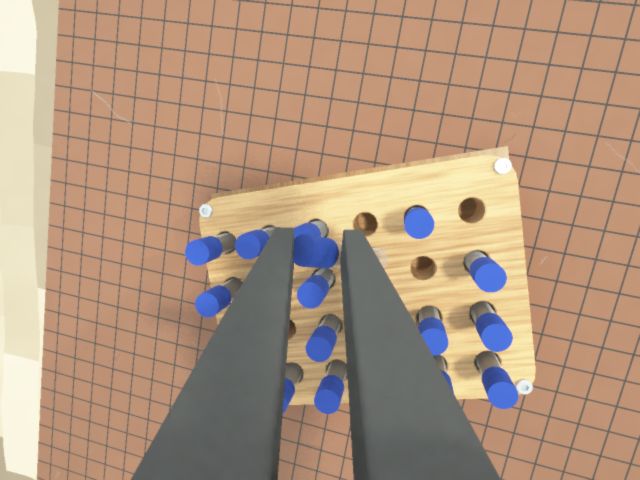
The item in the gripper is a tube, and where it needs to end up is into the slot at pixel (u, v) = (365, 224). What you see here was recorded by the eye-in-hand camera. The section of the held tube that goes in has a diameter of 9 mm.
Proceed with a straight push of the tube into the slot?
No. Swing the tube's back end 27° right and 12° down in the image, pivoting on its tip. Shift the tube 7.2 mm left and 13.7 mm up in the image. Then push it straight in.

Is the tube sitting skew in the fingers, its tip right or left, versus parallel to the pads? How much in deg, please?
Right, 40°

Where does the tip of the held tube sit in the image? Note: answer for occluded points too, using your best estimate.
(379, 259)

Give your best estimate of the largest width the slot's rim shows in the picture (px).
24 px

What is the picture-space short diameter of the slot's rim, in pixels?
24 px

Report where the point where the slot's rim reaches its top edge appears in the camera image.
(365, 212)

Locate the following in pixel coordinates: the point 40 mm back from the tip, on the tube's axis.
(320, 252)

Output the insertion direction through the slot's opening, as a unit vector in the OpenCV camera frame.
[0.20, -0.14, 0.97]

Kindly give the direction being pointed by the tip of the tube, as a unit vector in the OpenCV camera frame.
[0.62, 0.10, 0.77]

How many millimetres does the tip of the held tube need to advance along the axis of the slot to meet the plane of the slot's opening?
Hard to tell from nearly end-on: probably 0 to 15 mm. A look from the side would settle it.

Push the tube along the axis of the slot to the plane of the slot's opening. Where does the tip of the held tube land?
(380, 255)

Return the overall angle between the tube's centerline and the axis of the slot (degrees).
31°
